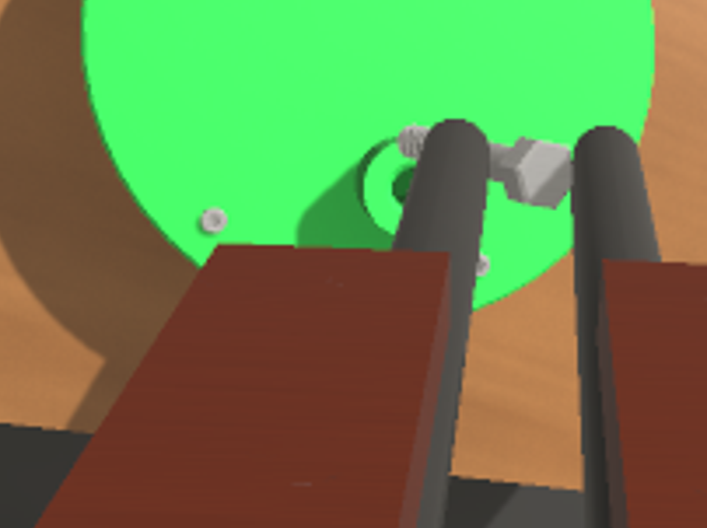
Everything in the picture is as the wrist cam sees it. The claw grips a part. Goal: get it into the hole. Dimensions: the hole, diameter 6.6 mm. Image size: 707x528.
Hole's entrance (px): (413, 189)
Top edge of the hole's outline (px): (413, 168)
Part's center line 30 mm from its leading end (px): (521, 168)
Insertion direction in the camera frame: [-0.27, -0.14, 0.95]
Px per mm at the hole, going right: 6.3
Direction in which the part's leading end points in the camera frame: [-0.55, -0.19, 0.81]

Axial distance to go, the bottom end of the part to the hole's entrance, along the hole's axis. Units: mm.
Unclear when looking along the axis: roughly 5 to 26 mm. A side view would help.
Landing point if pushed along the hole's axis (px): (396, 136)

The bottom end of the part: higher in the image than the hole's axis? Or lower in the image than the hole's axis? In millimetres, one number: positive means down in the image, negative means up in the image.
-8.3

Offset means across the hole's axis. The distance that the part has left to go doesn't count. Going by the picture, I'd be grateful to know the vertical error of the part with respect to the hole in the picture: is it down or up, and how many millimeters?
Up, 8.3 mm

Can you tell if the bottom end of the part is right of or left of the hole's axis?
Left

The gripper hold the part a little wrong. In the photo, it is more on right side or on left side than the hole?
Left side

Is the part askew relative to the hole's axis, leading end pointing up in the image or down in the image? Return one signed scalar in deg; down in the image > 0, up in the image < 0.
-4.1

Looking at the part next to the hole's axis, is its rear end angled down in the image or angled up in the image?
Down
